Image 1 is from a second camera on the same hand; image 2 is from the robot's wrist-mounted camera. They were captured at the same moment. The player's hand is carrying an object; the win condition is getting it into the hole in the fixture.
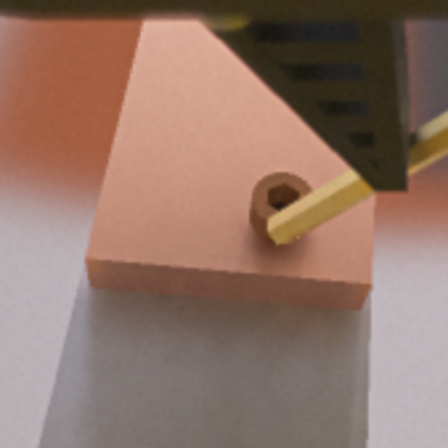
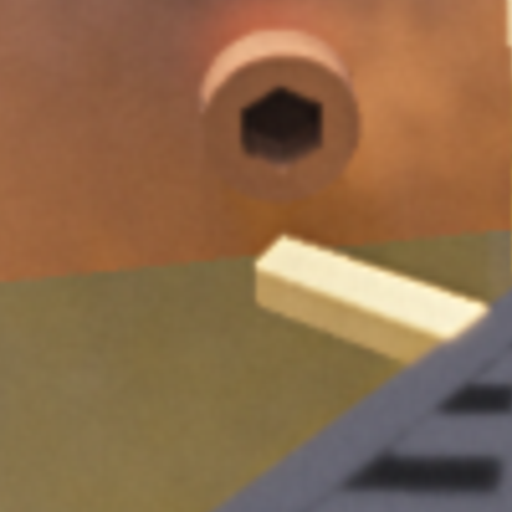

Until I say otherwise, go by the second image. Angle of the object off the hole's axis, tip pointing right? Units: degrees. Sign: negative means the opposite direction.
-34.4

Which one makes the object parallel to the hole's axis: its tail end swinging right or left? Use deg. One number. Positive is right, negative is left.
-34.4

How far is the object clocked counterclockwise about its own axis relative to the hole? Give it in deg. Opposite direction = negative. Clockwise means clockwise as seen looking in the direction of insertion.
-1.8

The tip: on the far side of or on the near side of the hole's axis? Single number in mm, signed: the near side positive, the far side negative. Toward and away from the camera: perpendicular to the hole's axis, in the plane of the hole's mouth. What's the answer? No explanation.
-8.3

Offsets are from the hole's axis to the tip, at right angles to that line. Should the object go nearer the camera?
Yes

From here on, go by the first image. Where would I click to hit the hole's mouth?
(283, 198)

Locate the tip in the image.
(277, 231)

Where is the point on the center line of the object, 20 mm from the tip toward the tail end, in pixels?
(371, 177)

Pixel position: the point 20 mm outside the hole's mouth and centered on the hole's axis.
(298, 124)

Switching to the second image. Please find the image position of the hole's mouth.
(282, 128)

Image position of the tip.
(282, 274)

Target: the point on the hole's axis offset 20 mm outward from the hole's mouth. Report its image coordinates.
(298, 246)

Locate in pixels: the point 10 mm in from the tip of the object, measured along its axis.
(386, 312)

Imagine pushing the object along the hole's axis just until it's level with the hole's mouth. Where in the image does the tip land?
(279, 252)

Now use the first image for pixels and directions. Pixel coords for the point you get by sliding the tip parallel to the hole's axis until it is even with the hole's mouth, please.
(275, 243)
